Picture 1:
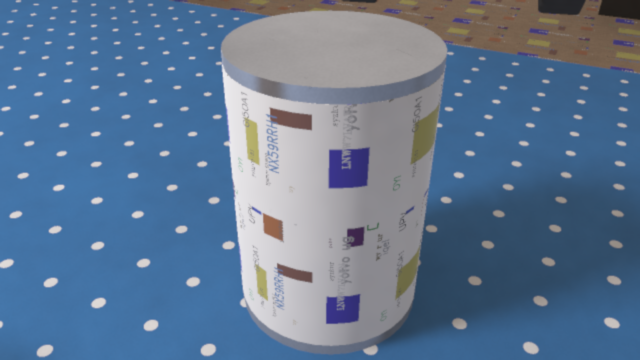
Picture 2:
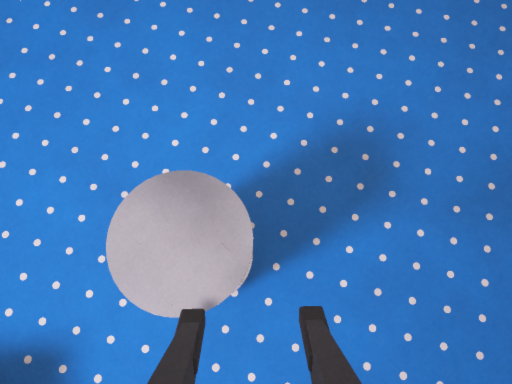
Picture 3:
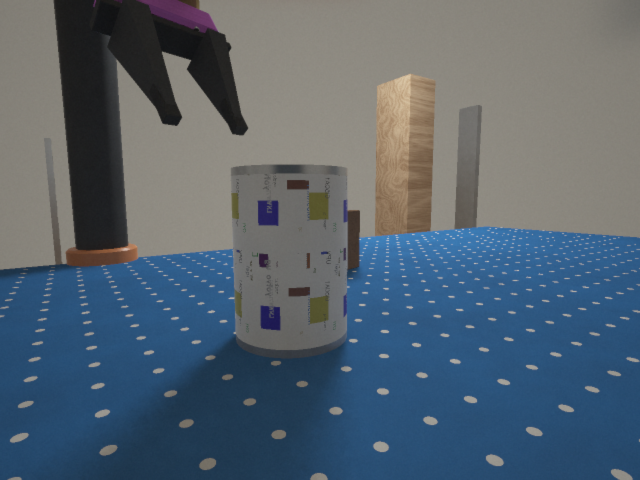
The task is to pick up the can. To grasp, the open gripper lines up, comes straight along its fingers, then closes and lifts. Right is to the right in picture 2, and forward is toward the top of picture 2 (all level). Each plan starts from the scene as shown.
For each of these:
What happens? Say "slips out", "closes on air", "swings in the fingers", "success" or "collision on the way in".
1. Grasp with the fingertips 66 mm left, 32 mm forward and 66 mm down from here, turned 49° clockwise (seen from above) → collision on the way in
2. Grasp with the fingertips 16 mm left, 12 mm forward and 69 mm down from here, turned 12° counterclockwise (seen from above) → collision on the way in
